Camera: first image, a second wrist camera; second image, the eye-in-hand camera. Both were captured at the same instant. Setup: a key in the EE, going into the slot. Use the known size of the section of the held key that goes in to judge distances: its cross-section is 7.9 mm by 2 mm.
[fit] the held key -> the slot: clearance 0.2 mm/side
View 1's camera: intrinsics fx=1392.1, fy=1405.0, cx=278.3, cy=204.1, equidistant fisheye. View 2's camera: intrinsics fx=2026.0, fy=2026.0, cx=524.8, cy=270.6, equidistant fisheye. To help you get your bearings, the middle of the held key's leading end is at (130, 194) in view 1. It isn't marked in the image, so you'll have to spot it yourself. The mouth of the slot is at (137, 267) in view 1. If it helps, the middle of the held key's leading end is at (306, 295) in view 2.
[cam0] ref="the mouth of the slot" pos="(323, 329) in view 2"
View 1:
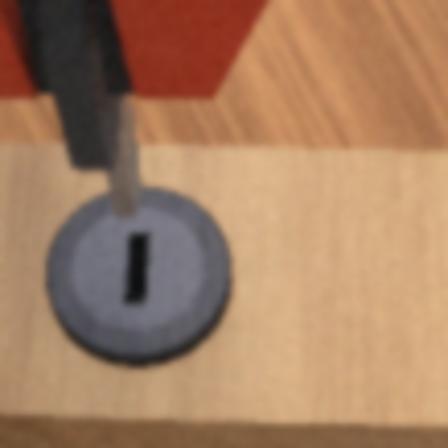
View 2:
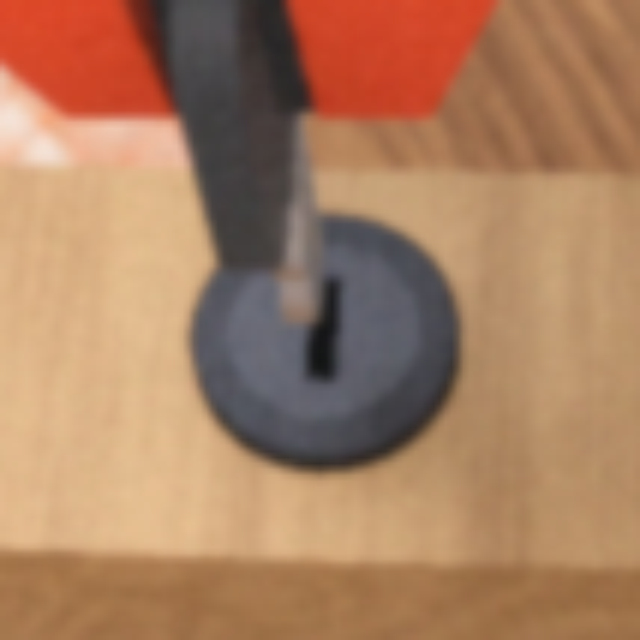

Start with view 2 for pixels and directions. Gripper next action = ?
Shift the key 1 mm to the right and 3 mm further from the camera. Then push it straight in.
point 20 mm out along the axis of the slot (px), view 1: (119, 174)
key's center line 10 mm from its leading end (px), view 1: (120, 143)
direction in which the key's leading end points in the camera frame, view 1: [-0.01, 0.46, 0.89]
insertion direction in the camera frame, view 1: [-0.01, 0.46, 0.89]
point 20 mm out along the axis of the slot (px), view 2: (297, 191)
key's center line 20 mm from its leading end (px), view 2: (276, 140)
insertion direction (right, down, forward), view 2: [-0.01, 0.46, 0.89]
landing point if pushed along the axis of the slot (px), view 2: (320, 364)
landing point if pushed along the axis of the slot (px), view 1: (139, 243)
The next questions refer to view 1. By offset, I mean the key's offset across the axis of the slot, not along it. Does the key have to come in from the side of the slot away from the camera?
Yes
